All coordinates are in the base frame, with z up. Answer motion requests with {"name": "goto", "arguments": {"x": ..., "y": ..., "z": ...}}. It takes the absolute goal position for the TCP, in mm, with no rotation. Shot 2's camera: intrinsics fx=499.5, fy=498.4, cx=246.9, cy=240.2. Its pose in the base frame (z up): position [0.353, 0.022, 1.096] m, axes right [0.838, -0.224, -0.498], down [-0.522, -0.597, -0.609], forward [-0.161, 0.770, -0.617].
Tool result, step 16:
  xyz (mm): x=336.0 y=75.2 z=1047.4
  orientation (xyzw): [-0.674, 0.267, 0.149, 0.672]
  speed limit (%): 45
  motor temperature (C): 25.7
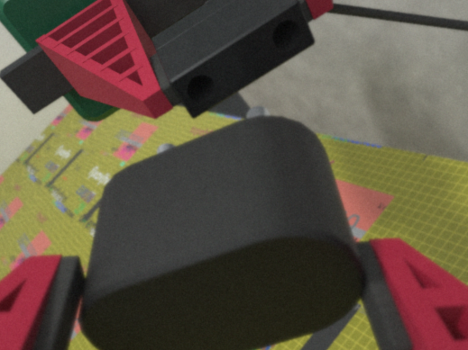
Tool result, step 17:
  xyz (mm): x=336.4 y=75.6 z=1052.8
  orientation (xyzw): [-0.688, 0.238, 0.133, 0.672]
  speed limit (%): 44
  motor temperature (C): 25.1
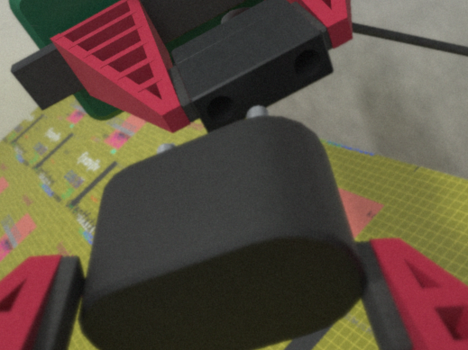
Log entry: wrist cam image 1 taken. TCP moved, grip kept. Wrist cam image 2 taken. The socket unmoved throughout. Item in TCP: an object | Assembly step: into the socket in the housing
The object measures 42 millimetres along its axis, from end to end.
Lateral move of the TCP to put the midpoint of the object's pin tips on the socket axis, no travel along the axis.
{"name": "goto", "arguments": {"x": 349.5, "y": 75.6, "z": 1052.0}}
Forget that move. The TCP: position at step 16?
x=336.0 y=75.2 z=1047.4
